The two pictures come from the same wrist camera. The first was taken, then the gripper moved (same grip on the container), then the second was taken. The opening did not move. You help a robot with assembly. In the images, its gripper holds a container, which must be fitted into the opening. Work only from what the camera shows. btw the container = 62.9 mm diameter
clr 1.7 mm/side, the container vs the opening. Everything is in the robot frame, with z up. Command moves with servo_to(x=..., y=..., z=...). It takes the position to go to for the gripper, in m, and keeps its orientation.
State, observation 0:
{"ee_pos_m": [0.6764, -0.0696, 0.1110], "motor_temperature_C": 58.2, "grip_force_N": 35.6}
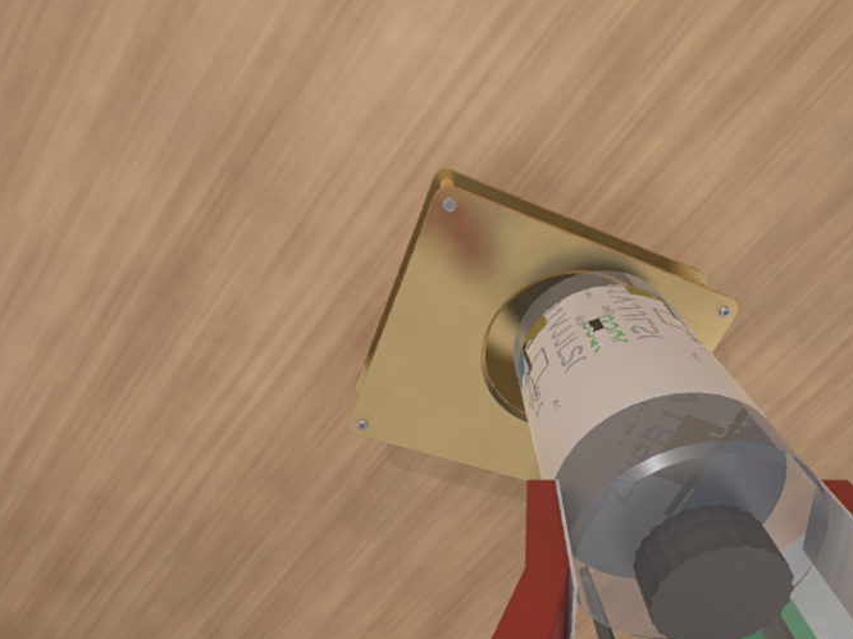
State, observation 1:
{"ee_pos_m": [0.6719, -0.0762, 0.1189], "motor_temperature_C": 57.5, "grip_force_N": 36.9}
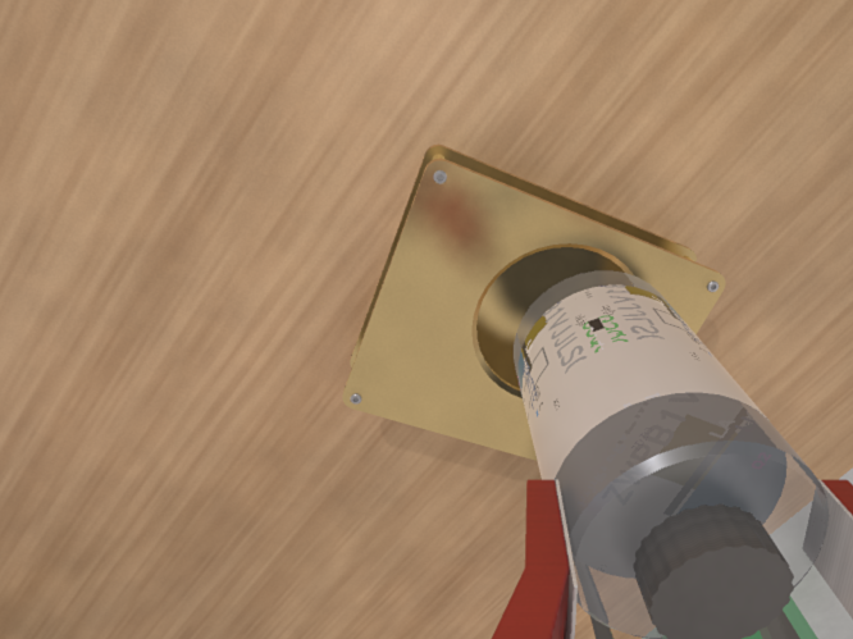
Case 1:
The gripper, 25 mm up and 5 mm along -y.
servo_to(x=0.6719, y=-0.0812, z=0.1439)
